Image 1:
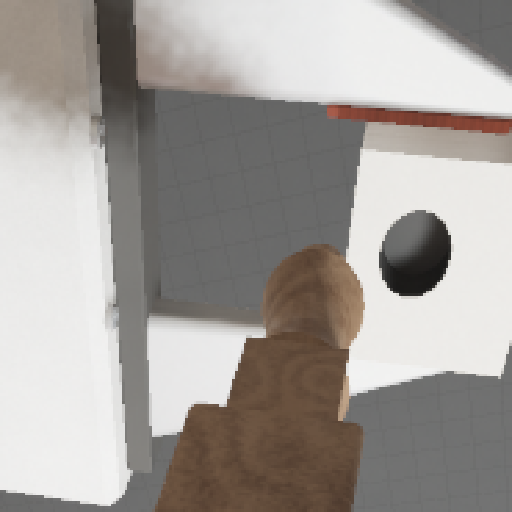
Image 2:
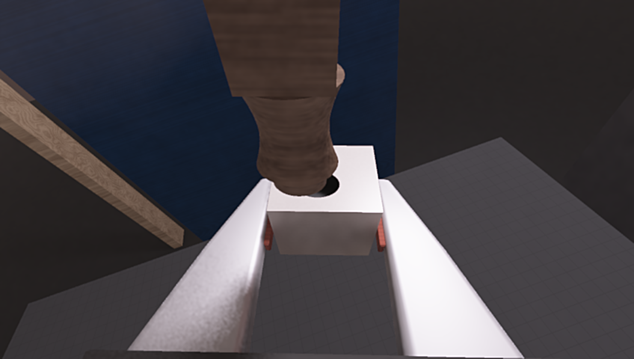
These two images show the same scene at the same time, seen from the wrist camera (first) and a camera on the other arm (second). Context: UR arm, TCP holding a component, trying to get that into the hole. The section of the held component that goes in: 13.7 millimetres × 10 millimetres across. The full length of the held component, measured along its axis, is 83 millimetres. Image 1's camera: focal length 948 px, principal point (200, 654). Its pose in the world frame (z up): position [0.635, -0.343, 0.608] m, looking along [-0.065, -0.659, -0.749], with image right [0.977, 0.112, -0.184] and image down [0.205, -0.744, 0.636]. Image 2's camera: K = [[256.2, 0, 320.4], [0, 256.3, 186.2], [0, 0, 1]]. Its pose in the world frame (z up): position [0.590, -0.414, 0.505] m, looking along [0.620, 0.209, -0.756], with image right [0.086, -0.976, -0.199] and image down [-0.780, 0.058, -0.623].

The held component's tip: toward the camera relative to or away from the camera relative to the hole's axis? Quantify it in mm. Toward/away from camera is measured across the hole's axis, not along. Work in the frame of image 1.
toward, 3.6 mm
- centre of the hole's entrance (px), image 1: (414, 255)
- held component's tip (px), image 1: (319, 282)
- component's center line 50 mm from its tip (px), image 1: (268, 496)
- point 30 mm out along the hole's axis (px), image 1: (402, 358)
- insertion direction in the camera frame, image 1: [0.20, -0.77, 0.61]
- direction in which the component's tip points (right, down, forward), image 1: [0.20, -0.77, 0.61]
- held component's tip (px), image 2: (300, 181)
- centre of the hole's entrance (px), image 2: (317, 183)
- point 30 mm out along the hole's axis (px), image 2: (315, 110)
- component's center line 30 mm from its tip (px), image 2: (287, 66)
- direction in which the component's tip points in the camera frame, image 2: [0.01, 0.62, 0.78]
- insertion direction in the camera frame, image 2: [0.01, 0.62, 0.78]
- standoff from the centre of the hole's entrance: 18.6 mm
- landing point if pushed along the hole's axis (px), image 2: (304, 219)
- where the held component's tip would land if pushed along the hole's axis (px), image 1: (332, 224)
